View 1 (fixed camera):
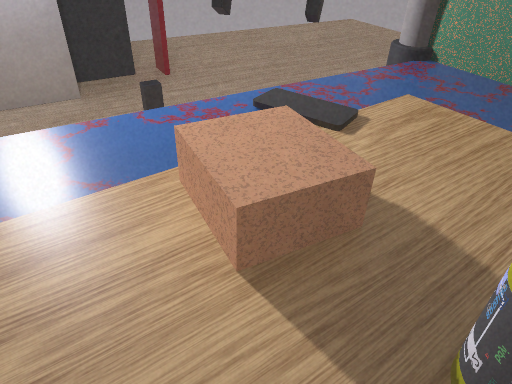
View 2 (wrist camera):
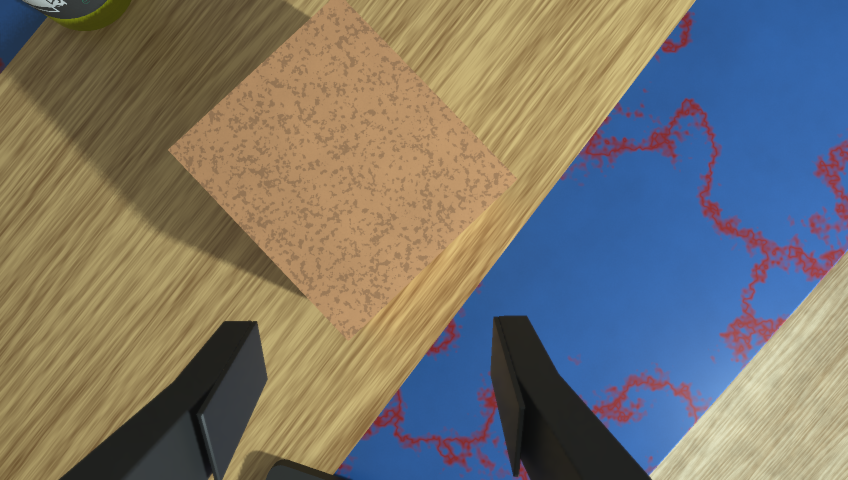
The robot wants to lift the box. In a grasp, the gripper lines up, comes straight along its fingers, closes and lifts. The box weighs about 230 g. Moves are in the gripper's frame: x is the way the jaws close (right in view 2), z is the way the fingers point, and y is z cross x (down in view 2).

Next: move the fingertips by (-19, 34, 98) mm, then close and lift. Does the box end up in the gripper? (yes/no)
no
